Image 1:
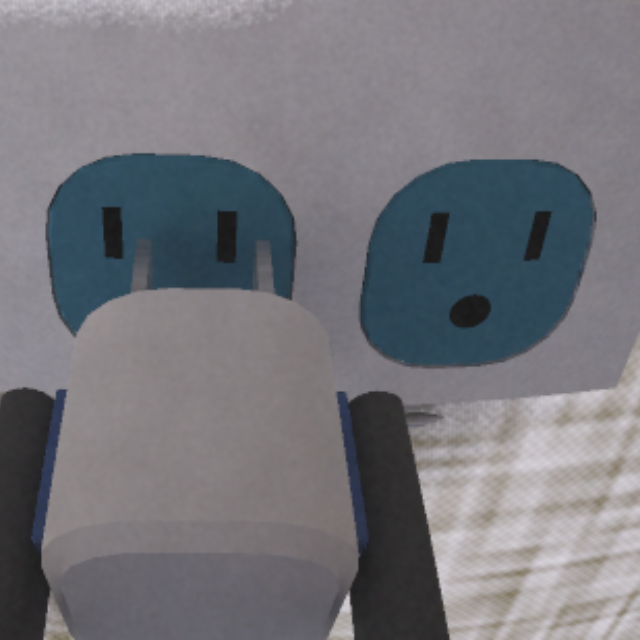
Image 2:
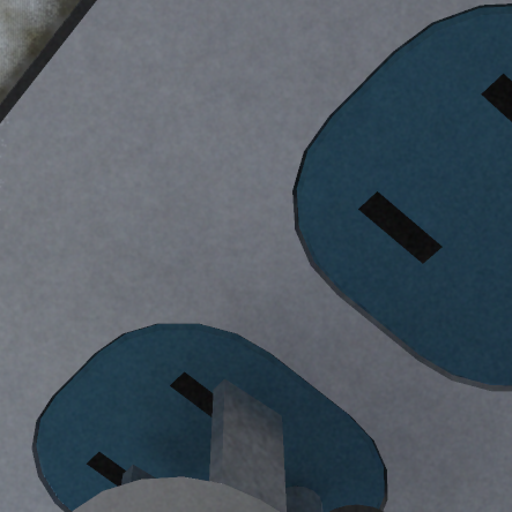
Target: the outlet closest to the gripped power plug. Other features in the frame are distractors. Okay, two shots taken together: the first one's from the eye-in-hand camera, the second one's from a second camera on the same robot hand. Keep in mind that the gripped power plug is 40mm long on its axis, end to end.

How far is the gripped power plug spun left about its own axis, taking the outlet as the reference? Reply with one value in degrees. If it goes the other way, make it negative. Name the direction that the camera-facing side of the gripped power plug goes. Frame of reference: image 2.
0
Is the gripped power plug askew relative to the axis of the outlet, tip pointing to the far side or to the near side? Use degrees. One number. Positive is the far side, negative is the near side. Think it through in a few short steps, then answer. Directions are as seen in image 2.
If it were straight, the gripped power plug would be seen about 42° from end-on
It's seen about 45° from end-on
Its rear end leans 45 - 42 = 3° to the far side, so its tip points to the near side
=> -3
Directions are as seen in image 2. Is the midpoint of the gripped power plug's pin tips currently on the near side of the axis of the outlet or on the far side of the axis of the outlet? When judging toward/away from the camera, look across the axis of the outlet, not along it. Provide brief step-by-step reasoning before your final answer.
Image 2: tip at (245, 470), outlet at (206, 473)
Image 1: tip at (202, 291), outlet at (170, 272)
Let g be the gap along the axis, d the offset away from image 2's camera, and s the offset to the right in image 2
s ≈ 3.4 mm
In image 2 it looks -1.0 mm out along the axis: 0.68 g + 0.73 d - 0.02 s = -1.0
In image 1 it looks 4.0 mm across the axis (right is positive): -0.79 d + 0.61 s = 4.0
Solving: g = 1.2 mm, d = -2.4 mm
=> Near side
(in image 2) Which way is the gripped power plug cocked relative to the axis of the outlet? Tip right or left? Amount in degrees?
Left, 7 degrees
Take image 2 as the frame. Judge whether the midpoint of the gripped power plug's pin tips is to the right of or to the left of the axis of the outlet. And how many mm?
Right, 3.4 mm
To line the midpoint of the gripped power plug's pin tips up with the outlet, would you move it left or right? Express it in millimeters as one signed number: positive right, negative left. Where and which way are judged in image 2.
-3.4
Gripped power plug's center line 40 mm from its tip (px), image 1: (199, 629)
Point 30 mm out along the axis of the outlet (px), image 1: (143, 479)
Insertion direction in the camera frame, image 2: [0.13, -0.43, 0.89]
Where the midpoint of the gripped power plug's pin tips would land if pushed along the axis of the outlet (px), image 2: (247, 461)
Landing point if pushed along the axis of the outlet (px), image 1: (203, 285)
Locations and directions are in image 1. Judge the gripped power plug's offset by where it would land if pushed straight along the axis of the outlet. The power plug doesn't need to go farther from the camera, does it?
No, it doesn't.
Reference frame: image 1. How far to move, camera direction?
1.4 mm toward the camera.
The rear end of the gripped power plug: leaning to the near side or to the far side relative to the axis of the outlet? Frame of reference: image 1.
Far side
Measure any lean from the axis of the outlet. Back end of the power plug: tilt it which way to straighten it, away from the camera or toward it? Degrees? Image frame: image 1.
Toward the camera, 7°
